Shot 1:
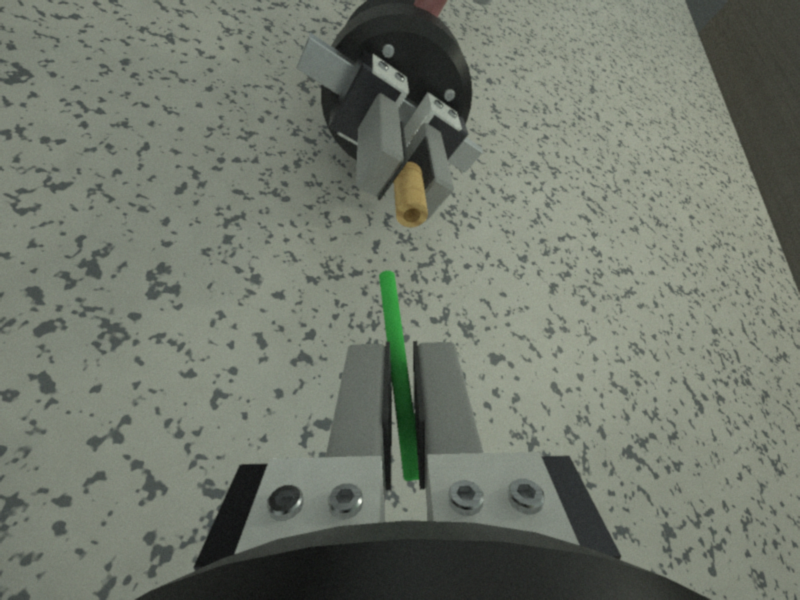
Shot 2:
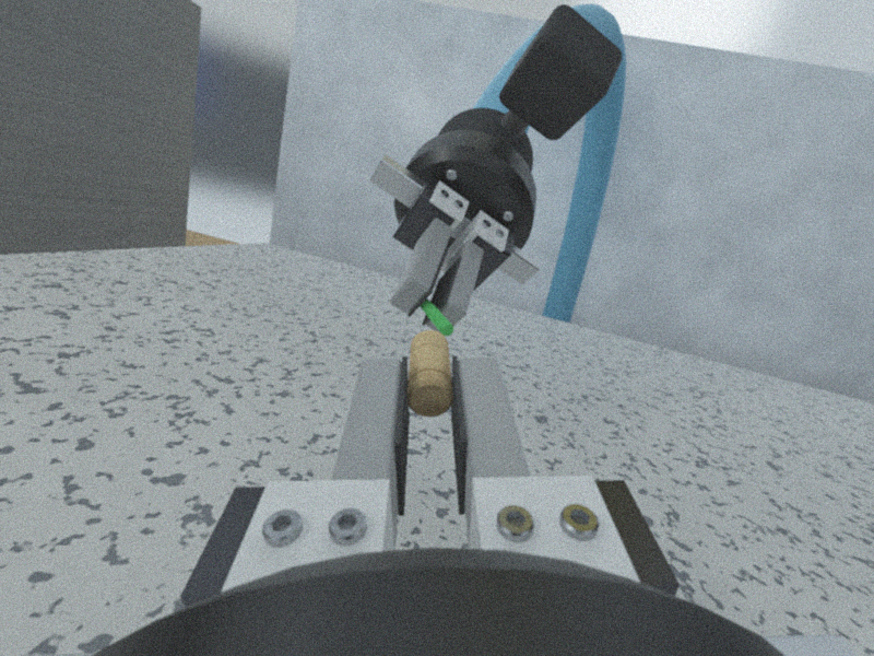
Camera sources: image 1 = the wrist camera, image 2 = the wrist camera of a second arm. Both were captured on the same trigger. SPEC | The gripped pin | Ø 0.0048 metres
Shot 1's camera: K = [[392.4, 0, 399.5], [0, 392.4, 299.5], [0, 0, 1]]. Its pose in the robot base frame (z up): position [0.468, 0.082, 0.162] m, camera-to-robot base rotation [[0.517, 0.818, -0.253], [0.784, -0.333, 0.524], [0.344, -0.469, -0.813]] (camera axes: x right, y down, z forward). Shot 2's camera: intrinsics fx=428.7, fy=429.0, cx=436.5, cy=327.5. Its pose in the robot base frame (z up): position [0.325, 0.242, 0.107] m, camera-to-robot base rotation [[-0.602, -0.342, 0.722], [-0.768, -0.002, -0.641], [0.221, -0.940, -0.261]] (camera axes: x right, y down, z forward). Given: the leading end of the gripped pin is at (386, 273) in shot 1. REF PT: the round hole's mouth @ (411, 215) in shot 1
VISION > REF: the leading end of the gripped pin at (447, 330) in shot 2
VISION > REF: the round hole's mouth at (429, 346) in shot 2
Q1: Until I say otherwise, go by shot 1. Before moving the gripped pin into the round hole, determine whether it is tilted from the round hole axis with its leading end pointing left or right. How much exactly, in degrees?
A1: Left, 4°
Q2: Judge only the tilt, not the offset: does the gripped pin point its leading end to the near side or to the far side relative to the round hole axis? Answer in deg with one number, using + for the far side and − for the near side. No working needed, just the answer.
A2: -15
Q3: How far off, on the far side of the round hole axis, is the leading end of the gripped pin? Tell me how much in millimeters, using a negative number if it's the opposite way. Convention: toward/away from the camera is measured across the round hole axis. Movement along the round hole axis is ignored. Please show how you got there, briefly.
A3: Shot 1: leading end at (386, 273), round hole at (411, 215)
Shot 2: leading end at (447, 330), round hole at (429, 346)
Let g be the gap along the axis, d the offset away from shot 1's camera, and s the offset to the right in shot 1
s ≈ -9.5 mm
In shot 1 it looks 16.1 mm out along the axis: 0.61 g + 0.79 d + 0.05 s = 16.1
In shot 2 it looks 5.5 mm out along the axis: 0.49 g - 0.7 d + 0.52 s = 5.5
Solving: g = 24.4 mm, d = 2.2 mm
Final answer: +2.2
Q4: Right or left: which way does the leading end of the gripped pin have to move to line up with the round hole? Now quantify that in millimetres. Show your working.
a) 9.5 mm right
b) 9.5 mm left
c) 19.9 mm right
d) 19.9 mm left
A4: Leading end at (386, 273), round hole at (411, 215)
Gap along the axis ≈ 24.3 mm
Pushed straight in, it lands at (384, 222)
Its miss has a component of 27.8 px left
Scale that way ≈ 2.93 px/mm
Offset = 27.8 / 2.93 = 9.5 mm
Final answer: a
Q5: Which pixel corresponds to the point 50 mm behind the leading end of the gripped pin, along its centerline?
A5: (409, 447)
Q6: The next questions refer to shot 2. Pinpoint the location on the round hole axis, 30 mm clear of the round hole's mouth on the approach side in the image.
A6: (429, 304)
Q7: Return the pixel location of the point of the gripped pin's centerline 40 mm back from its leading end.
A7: (424, 303)
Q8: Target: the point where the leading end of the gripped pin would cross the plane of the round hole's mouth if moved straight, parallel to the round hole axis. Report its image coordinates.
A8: (451, 368)
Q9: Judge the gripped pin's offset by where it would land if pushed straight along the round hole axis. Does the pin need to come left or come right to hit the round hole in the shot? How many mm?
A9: Left, 6.0 mm
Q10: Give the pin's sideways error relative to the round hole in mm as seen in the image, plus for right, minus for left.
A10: +6.0 mm
